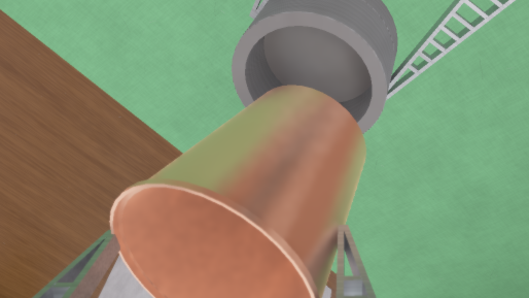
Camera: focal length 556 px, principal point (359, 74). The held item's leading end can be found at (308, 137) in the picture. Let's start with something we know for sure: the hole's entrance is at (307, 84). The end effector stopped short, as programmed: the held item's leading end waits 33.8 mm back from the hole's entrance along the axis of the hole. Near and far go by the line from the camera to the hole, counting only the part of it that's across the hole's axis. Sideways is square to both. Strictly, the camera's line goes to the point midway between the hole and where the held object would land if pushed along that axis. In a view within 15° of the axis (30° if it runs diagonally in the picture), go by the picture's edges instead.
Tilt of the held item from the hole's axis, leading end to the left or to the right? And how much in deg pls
right, 10 degrees

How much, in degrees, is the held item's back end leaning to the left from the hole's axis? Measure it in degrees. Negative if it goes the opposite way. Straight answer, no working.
10

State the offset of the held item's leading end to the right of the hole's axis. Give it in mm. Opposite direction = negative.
8

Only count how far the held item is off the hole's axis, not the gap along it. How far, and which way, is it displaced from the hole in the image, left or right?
8 mm right

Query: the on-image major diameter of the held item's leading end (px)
123 px

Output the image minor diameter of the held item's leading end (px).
85 px

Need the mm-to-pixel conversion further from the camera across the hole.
1.9

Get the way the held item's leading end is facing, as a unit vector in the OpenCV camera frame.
[0.36, -0.51, 0.78]

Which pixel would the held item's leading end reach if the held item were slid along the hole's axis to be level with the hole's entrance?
(328, 87)

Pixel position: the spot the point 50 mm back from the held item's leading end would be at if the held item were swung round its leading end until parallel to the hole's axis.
(266, 243)

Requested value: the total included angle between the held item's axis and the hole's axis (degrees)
11 degrees
